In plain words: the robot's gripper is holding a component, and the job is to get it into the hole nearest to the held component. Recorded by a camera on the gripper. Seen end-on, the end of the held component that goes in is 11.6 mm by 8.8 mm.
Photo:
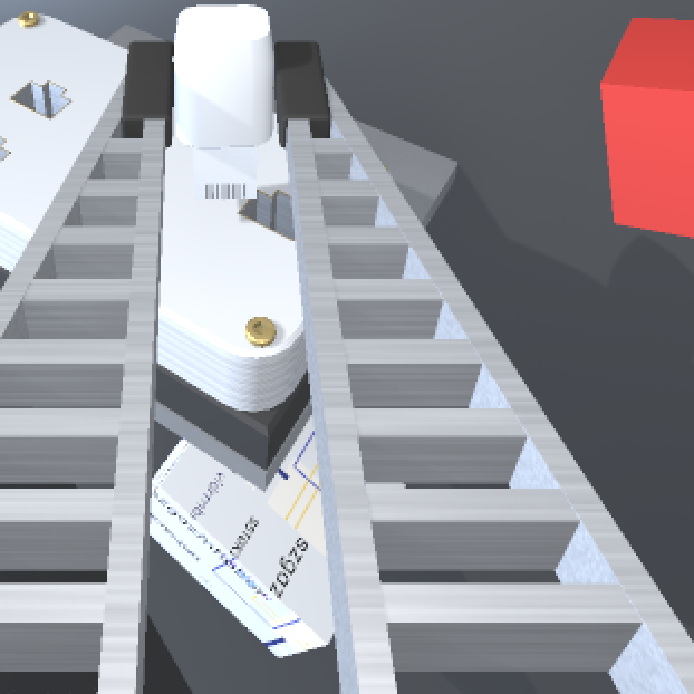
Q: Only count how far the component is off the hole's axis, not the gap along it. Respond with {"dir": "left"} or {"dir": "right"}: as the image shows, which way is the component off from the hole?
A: {"dir": "left"}
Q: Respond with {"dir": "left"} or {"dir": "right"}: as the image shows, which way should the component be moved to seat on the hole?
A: {"dir": "right"}
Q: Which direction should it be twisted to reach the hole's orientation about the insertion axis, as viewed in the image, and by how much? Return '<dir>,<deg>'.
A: clockwise,34
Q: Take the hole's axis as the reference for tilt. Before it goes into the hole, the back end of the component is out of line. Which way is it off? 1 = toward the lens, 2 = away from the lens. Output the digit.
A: 2
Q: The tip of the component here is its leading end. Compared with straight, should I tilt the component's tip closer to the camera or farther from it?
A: Farther from the camera.
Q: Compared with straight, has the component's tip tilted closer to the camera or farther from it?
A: Closer to the camera.
